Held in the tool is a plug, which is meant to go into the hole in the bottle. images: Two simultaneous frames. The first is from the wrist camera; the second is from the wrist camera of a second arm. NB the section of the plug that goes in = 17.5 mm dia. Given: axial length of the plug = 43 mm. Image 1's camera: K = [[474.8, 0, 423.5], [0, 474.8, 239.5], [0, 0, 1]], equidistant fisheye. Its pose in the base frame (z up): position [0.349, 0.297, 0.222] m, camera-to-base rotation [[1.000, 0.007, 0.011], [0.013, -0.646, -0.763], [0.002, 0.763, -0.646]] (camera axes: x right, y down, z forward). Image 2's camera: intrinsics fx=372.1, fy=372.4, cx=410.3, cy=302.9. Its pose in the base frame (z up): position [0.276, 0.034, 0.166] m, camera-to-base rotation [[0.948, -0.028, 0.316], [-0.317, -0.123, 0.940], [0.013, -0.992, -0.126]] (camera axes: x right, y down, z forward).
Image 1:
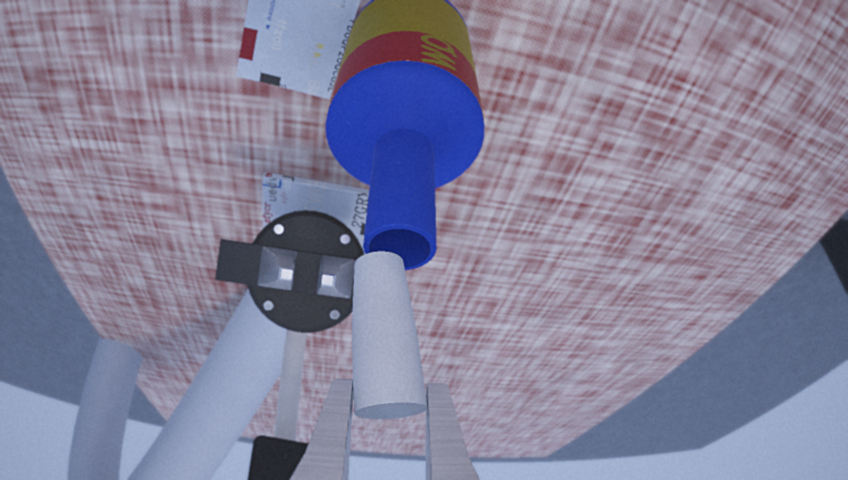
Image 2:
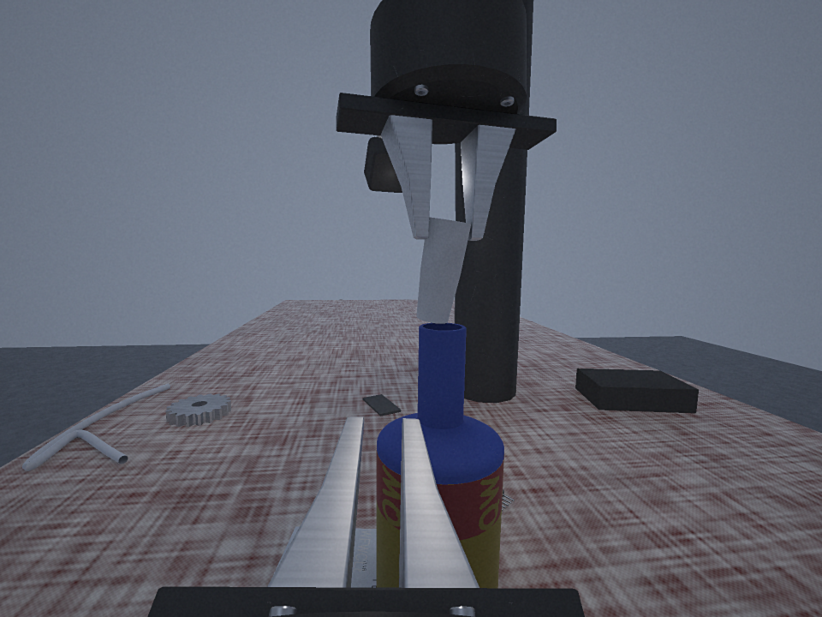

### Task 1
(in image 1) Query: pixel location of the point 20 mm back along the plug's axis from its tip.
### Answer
(383, 327)
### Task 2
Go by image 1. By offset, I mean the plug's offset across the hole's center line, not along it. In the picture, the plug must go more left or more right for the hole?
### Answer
More right
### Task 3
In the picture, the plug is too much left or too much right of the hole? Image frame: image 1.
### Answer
Too much left
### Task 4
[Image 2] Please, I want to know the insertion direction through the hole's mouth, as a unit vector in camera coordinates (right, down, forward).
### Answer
[-0.01, 0.99, 0.13]
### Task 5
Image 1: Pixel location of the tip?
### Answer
(379, 264)
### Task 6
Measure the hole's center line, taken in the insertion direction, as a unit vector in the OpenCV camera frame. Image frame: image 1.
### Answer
[0.00, -0.76, 0.65]
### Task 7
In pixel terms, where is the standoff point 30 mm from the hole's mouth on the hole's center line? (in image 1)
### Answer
(396, 340)
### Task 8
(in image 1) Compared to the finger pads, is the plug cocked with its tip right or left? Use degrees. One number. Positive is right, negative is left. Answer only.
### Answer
-7
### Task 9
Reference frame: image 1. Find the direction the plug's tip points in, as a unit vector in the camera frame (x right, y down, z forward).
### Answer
[-0.11, -0.83, 0.54]
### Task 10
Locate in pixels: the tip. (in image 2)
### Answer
(432, 318)
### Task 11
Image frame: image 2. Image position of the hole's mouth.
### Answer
(442, 326)
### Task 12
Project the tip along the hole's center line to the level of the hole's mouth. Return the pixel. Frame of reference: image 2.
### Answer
(431, 328)
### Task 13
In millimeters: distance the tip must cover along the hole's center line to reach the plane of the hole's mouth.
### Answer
4.1 mm
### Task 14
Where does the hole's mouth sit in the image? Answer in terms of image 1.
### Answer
(399, 249)
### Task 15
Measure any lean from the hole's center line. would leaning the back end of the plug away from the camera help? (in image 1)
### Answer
no
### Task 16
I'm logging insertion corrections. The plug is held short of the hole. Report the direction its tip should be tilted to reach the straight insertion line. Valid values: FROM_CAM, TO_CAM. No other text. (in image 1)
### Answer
FROM_CAM
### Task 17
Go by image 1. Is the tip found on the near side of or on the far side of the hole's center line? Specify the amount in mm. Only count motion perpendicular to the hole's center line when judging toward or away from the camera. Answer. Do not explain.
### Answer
far side, 2.5 mm
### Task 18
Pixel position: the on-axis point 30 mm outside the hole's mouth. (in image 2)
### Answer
(444, 260)
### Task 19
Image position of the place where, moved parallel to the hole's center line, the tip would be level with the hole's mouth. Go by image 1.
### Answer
(379, 253)
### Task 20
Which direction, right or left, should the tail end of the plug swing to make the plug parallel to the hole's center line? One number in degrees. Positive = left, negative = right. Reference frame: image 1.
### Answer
7
